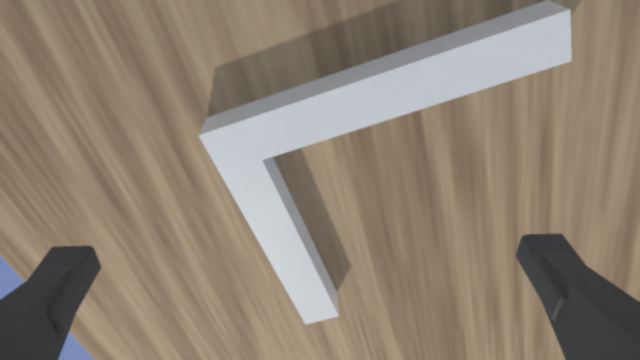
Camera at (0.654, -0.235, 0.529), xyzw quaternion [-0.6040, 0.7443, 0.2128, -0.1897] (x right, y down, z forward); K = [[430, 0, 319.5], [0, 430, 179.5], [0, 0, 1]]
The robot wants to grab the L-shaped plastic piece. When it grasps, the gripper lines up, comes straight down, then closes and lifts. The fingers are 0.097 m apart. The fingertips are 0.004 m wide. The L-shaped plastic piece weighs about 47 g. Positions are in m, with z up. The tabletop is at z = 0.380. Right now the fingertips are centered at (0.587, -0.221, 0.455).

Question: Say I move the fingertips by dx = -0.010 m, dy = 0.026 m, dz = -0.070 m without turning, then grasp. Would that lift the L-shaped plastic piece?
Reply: Yes.

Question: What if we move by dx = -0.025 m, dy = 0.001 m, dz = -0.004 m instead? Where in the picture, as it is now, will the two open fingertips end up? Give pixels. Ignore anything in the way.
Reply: (142, 314) and (502, 304)

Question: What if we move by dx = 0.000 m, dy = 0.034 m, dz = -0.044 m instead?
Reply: (56, 178) and (355, 171)
